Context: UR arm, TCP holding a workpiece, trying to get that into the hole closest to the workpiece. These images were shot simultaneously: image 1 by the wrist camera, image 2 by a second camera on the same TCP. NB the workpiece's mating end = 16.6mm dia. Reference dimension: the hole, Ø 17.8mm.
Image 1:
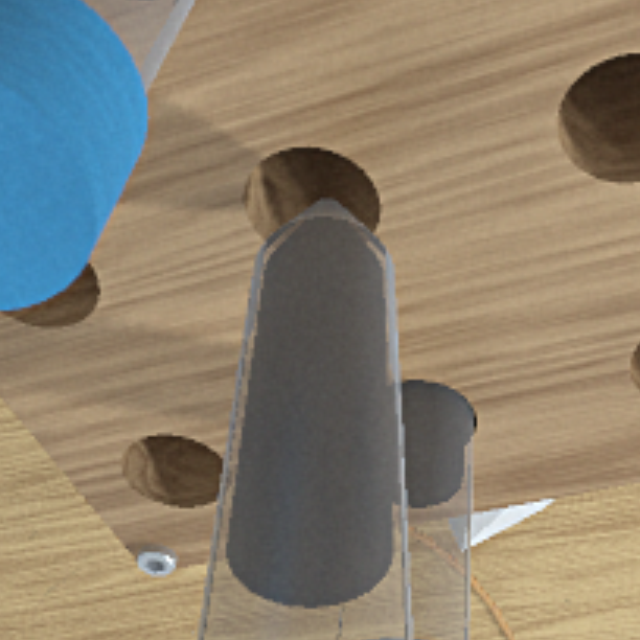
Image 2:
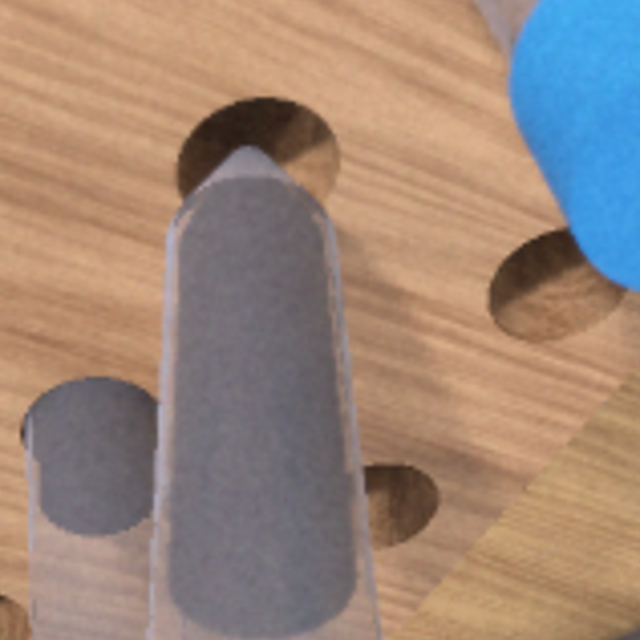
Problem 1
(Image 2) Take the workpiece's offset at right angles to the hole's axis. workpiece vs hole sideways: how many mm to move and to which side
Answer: 1 mm, right
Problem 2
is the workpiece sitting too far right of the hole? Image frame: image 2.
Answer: no
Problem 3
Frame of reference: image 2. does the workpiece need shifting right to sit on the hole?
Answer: yes
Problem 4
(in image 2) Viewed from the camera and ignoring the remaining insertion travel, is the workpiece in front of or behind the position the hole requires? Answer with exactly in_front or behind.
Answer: in_front
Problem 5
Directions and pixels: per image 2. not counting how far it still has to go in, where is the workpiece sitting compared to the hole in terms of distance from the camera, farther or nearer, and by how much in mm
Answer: nearer, 2 mm
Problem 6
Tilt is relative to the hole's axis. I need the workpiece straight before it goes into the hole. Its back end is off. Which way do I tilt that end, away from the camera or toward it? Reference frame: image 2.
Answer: Away from the camera.
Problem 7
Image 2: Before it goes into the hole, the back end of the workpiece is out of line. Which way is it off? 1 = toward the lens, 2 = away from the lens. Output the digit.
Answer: 1
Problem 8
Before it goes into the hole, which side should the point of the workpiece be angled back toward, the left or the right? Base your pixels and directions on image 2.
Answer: It should be angled back toward the left.
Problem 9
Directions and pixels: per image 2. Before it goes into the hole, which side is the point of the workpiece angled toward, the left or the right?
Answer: It's angled toward the right.
